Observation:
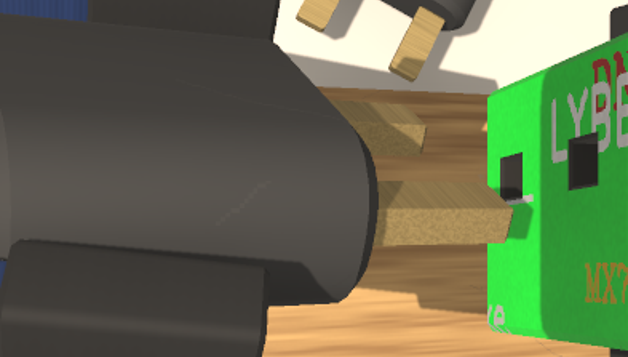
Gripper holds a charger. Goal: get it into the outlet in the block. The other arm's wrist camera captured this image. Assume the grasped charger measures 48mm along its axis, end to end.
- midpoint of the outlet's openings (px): (544, 170)
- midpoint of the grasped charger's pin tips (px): (455, 169)
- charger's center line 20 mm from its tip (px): (277, 164)
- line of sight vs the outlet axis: 68 deg
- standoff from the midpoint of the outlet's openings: 10.0 mm
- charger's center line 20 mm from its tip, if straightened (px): (269, 160)
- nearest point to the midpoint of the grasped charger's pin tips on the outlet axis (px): (460, 166)
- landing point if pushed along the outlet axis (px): (537, 173)
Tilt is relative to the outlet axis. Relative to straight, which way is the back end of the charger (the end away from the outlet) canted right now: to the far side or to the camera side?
Camera side
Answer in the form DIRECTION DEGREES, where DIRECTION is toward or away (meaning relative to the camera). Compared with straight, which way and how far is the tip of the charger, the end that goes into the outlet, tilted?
away 10
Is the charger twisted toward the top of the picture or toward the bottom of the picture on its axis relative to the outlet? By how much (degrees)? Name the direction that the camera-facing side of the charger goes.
29 deg down
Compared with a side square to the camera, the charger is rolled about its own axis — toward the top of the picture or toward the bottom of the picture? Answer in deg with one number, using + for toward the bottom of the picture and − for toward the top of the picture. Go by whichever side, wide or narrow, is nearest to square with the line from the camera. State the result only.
24
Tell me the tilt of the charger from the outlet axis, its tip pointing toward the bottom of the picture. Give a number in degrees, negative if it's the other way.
-1
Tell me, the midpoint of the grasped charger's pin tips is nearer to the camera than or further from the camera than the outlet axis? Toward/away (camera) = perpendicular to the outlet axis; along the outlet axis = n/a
further
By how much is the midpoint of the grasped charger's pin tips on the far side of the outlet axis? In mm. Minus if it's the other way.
2.1
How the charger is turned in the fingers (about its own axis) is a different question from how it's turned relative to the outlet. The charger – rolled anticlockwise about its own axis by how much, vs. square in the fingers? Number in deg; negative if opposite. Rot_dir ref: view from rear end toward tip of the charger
23
